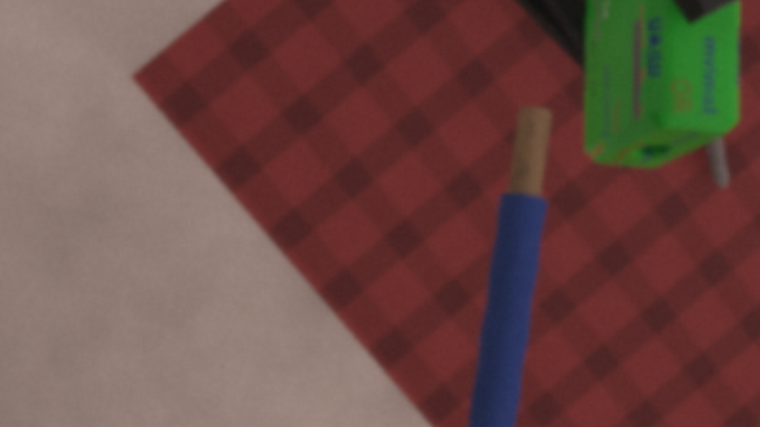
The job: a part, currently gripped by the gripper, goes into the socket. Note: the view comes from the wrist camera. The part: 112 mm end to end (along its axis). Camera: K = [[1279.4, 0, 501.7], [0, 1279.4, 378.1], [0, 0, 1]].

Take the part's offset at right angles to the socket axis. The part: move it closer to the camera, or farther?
Farther

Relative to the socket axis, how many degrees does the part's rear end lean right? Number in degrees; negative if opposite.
-6.8

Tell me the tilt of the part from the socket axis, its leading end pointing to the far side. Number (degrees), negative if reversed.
2.9
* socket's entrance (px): (653, 151)
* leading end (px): (534, 115)
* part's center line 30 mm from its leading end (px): (498, 374)
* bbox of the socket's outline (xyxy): [633, 145, 674, 157]
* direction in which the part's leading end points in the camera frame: [0.14, -0.99, 0.08]
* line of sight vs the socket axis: 77.8 degrees

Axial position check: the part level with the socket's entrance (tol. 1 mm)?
yes
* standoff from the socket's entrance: 0.0004 m
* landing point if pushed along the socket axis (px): (535, 111)
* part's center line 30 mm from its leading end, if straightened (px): (530, 377)
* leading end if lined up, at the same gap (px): (653, 154)
